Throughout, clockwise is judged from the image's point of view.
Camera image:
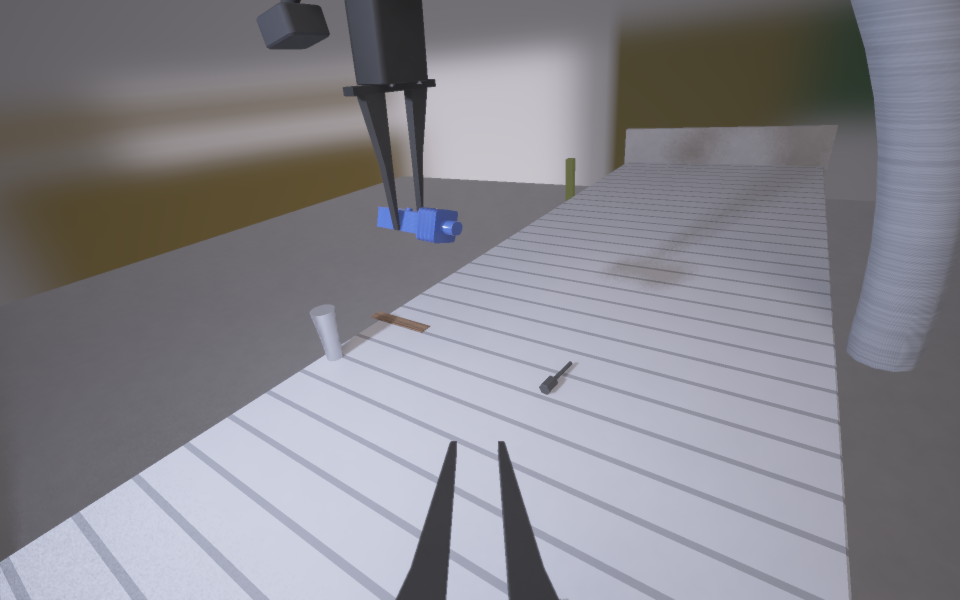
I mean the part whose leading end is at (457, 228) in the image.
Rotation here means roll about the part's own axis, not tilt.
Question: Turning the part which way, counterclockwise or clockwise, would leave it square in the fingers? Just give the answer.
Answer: Counterclockwise
